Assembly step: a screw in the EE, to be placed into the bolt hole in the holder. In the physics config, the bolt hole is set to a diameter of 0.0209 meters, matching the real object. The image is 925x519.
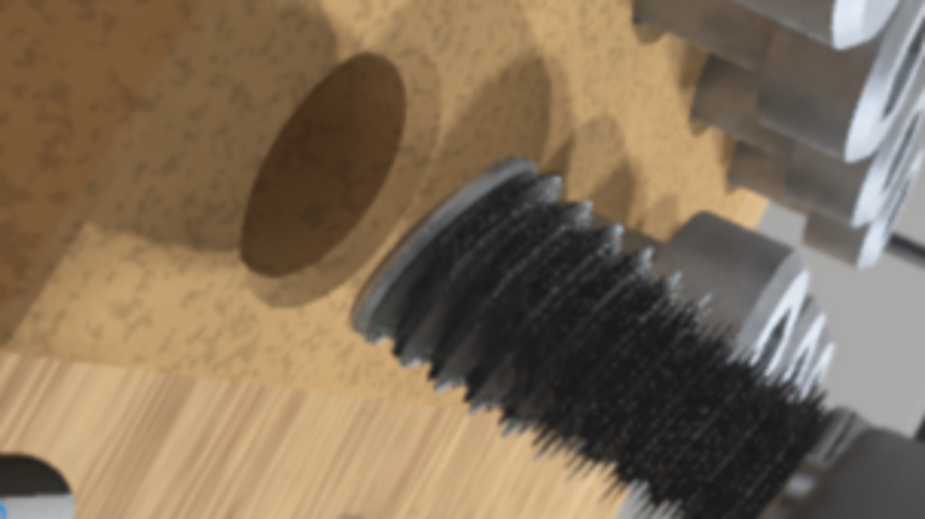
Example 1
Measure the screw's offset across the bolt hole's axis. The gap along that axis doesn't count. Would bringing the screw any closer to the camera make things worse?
Yes
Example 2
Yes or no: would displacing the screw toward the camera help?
No
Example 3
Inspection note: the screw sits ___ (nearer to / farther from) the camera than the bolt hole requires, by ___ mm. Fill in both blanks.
Nearer to, 3.6 mm
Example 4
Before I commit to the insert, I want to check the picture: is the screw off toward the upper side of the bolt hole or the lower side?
It's off toward the lower side in the picture.
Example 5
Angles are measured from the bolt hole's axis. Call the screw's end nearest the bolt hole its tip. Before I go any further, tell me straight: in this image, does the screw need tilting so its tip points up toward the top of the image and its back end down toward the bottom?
No
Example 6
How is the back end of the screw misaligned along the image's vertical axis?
Tilted down
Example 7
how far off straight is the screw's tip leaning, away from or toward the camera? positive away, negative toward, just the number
-8°
